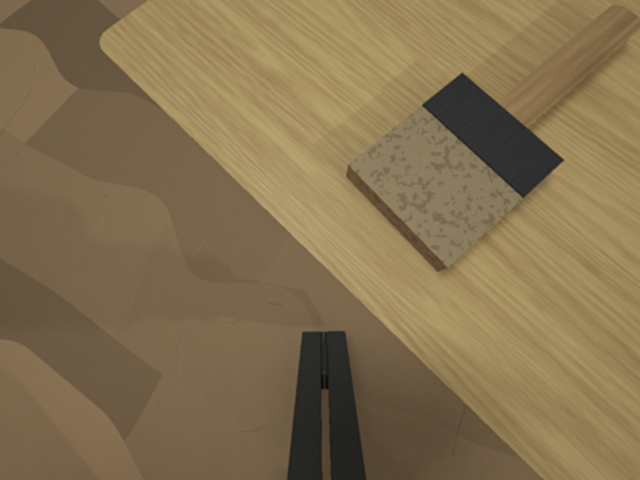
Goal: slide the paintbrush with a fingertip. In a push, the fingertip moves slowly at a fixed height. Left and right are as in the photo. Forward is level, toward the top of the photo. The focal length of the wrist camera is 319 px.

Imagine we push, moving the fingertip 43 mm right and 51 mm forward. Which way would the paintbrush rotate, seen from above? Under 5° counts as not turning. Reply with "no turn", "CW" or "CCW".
no turn
